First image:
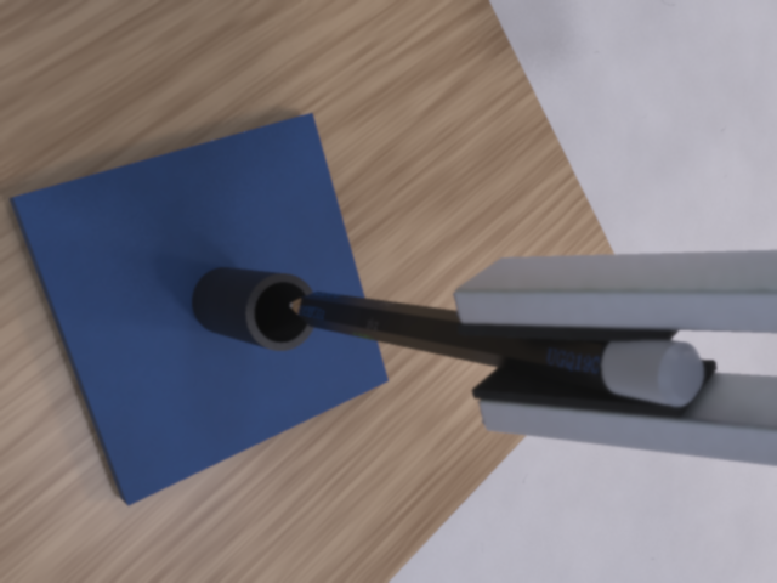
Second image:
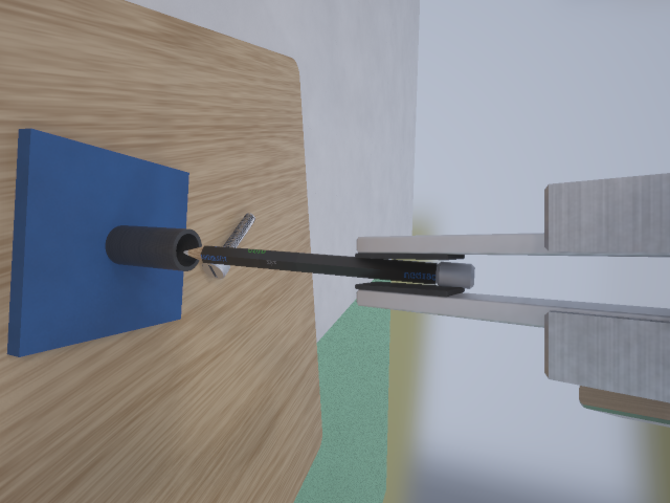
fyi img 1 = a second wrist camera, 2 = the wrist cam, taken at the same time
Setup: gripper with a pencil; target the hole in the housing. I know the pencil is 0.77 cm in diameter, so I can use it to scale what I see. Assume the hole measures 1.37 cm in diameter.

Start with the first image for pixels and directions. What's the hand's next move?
It's lined up and straight, so push it straight in.

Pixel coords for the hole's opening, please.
[282, 312]

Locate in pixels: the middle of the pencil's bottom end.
[291, 304]

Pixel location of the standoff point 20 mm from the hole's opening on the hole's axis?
[323, 320]

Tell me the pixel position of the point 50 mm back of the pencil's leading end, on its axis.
[412, 326]

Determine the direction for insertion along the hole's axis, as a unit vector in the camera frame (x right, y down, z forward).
[-0.52, -0.06, 0.85]

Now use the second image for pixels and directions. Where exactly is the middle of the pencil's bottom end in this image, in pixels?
[184, 252]

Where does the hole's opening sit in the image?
[188, 250]

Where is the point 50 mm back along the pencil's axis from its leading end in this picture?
[296, 261]

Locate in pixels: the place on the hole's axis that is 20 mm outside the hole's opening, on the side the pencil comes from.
[229, 253]

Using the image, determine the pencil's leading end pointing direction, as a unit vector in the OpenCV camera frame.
[-0.93, -0.06, 0.36]

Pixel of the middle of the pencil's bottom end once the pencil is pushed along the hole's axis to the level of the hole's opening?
[183, 252]

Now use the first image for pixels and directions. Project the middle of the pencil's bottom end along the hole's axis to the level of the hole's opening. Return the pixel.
[291, 304]
